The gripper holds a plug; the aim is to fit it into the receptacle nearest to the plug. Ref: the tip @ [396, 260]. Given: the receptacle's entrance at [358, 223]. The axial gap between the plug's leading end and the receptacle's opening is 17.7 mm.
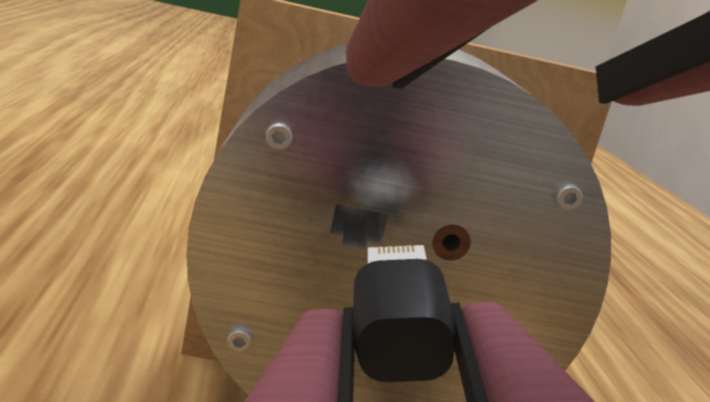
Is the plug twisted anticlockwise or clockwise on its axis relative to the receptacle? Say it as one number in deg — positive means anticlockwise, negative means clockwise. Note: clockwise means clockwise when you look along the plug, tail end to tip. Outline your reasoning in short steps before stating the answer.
Across its tip, its midline runs from [368, 261] to [423, 259]
Matched to the receptacle, that would run from [369, 255] to [422, 266]
So it's rolled about 15° anticlockwise
So: 15
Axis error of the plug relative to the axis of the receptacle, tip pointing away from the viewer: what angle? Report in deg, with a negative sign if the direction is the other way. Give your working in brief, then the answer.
If it were straight, the plug would be seen about 23° from end-on
It's seen about 21° from end-on
Its tail end leans 23 - 21 = 2° toward the viewer, so its tip points away from the viewer
So: 2
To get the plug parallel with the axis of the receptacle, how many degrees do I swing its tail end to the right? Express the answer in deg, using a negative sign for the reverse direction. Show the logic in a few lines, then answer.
Tip at [396, 260]
30 mm back along its center line: [403, 324]
If it were straight, that would be at [408, 327]
The difference has a component of 4.7 px to the left
At about 5.79 px/mm, that's 4.7 / 5.79 = 0.8 mm
Its tail end leans asin(0.8 / 30) = 2° that way, so its tip points to the right
So: 2
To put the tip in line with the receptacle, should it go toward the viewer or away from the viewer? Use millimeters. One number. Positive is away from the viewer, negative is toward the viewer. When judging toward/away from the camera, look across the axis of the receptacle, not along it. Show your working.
Tip at [396, 260], receptacle at [358, 223]
Gap along the axis ≈ 17.7 mm
Pushed straight in, it lands at [390, 231]
Its miss has a component of 11.5 px away from the viewer
Scale that way ≈ 4.04 px/mm
Offset = 11.5 / 4.04 = 2.8 mm
So: -2.8
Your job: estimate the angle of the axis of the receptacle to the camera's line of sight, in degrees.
20
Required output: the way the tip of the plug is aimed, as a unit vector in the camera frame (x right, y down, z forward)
[0.01, -0.29, 0.96]
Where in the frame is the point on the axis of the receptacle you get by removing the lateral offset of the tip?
[360, 252]
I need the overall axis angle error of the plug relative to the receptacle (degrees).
2
